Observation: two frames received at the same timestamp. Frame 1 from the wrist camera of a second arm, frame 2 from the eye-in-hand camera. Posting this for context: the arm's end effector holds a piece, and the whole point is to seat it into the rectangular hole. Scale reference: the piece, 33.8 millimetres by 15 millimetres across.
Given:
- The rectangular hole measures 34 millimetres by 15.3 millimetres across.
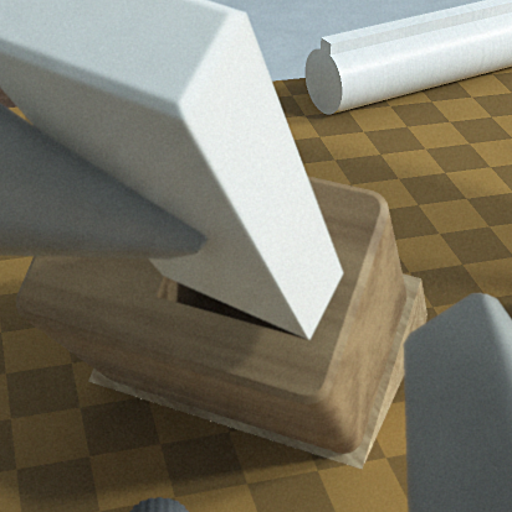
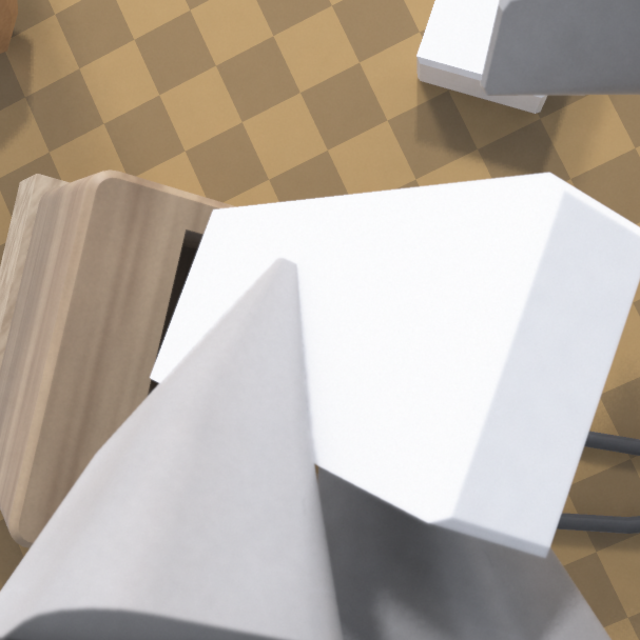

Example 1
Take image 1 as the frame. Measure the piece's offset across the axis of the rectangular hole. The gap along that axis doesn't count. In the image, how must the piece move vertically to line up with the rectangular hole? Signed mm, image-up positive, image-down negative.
+0.7 mm
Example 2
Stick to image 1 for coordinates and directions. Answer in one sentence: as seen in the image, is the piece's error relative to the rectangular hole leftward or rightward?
Its error is rightward.
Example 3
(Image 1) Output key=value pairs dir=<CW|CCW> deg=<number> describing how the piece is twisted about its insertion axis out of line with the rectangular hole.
dir=CW deg=7.9
